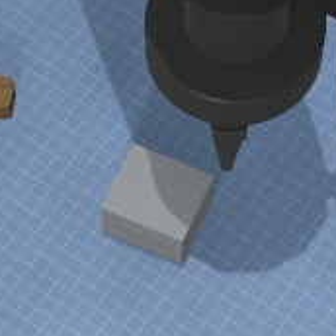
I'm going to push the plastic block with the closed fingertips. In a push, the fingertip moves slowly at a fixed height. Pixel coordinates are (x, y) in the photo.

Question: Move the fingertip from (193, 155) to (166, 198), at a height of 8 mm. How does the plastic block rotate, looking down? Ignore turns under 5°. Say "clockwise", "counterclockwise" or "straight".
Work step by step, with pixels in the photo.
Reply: In the photo, it goes mostly down.
The center of mass is at (157, 204). Projected to the push's height, it's at (157, 211).
The push's line passes through the center of mass.
Pushing down, through the center of mass, slides it with almost no turn.
Answer: straight
